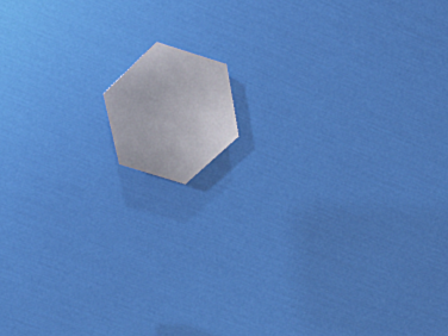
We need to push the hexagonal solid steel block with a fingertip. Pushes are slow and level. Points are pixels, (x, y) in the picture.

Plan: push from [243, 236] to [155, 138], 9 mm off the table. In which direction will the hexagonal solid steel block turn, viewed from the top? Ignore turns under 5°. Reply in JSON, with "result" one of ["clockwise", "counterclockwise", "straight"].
{"result": "clockwise"}
